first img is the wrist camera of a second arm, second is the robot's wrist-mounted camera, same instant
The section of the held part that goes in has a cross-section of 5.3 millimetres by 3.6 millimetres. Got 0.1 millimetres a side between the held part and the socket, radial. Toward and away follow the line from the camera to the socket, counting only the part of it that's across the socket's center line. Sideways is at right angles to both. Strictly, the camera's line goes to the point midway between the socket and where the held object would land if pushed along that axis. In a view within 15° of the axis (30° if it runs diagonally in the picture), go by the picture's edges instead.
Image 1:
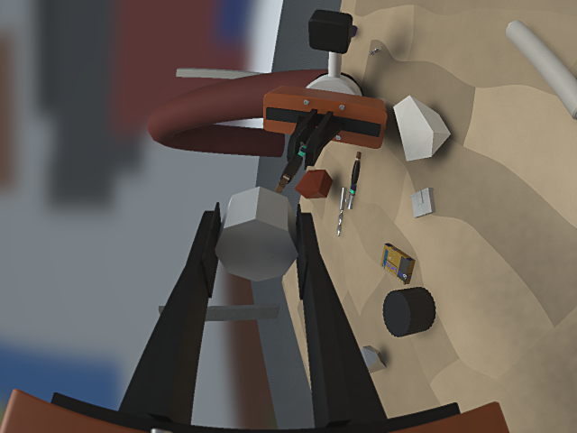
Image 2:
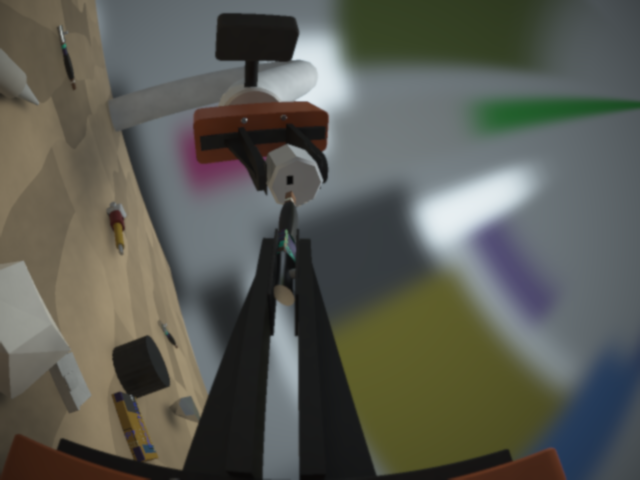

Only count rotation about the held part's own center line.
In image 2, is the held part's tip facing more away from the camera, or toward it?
away
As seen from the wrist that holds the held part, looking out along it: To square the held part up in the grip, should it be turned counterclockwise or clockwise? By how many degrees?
clockwise, 23 degrees
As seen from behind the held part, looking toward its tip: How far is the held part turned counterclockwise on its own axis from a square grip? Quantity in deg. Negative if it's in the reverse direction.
23
